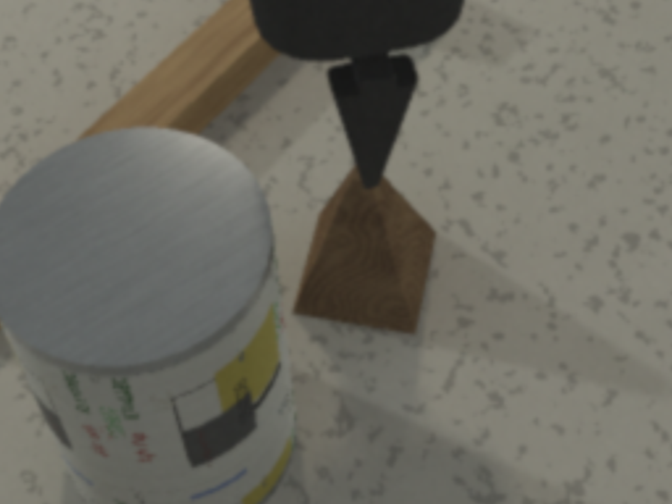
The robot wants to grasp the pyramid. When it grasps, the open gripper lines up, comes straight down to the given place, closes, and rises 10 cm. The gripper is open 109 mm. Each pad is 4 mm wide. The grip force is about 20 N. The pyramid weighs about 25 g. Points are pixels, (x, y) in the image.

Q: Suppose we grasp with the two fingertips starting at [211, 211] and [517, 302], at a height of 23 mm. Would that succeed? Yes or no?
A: Yes
